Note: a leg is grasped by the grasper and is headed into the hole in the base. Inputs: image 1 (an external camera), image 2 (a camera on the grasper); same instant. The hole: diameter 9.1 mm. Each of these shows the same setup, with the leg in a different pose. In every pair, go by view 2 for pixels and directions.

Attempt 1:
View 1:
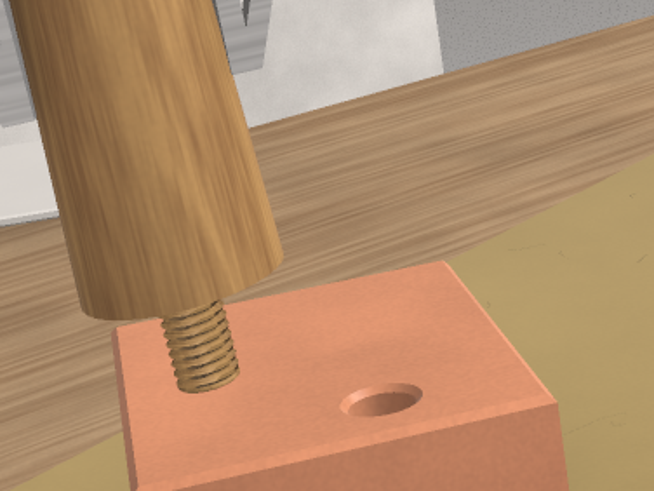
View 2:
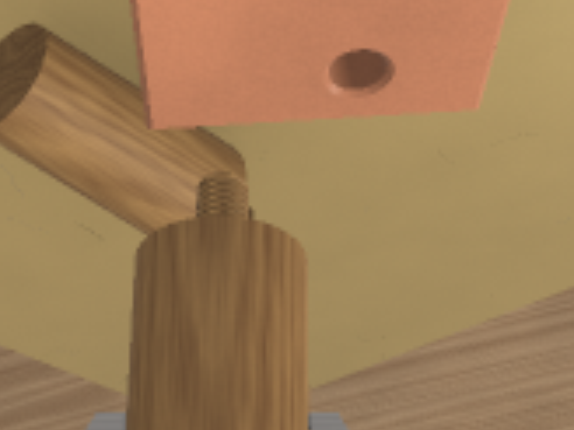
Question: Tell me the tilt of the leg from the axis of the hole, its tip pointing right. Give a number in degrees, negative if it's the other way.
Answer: 4

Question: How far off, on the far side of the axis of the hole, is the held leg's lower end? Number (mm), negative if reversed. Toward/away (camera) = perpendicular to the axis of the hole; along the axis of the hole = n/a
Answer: 8

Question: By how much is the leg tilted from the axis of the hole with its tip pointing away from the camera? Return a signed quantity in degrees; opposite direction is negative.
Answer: 1

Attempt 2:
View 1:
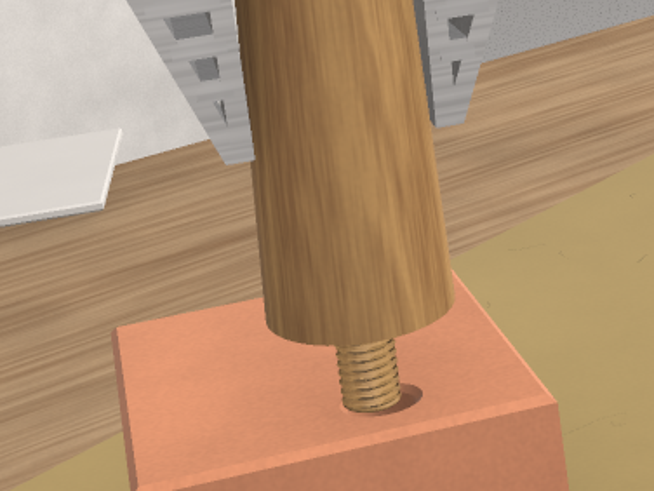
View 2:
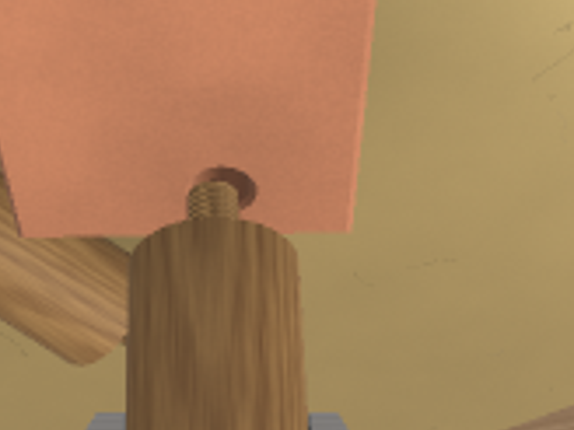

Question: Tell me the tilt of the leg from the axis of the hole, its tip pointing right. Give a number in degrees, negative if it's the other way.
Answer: -1

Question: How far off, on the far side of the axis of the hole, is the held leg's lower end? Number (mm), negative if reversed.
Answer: 1

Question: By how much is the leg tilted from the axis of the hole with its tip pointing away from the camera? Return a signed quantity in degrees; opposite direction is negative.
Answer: -3

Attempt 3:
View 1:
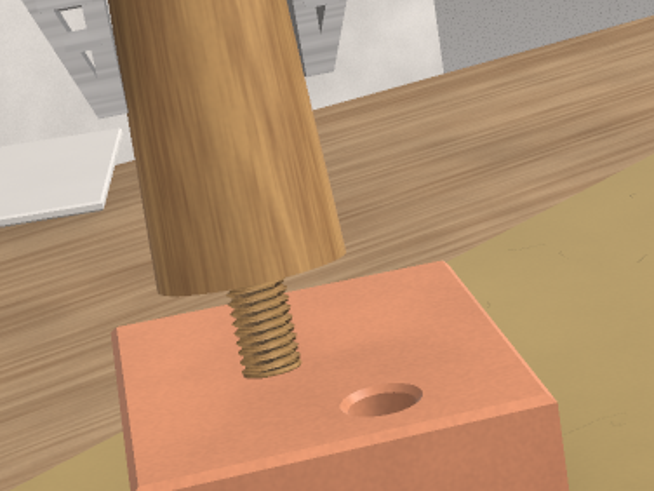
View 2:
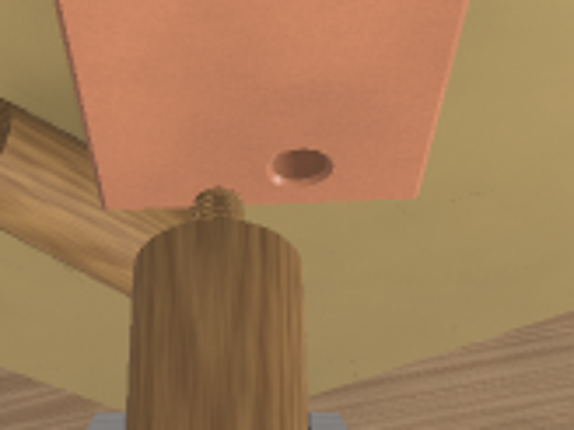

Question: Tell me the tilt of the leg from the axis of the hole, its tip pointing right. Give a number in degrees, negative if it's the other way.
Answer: 1

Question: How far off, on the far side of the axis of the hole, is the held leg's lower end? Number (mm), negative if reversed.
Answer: -2

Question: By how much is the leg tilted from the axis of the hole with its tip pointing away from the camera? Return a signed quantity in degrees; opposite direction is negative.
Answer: 9

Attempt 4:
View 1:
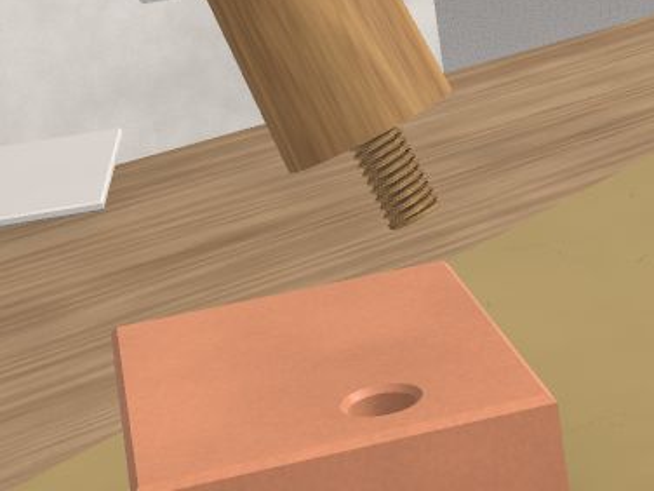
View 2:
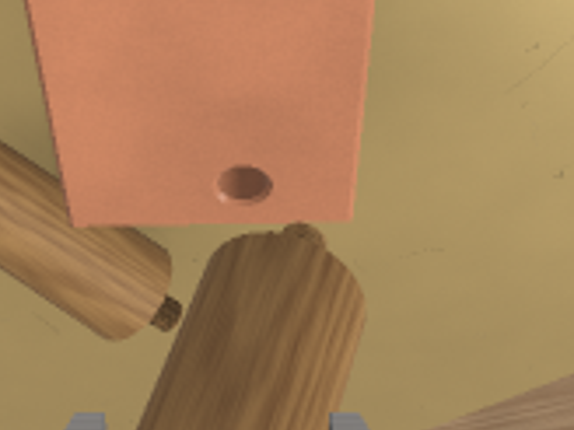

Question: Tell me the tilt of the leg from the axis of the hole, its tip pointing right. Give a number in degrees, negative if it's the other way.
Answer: 17

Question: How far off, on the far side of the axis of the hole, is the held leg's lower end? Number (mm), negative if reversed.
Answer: -9

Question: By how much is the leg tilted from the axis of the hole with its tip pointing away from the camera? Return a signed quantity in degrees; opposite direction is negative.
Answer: 12
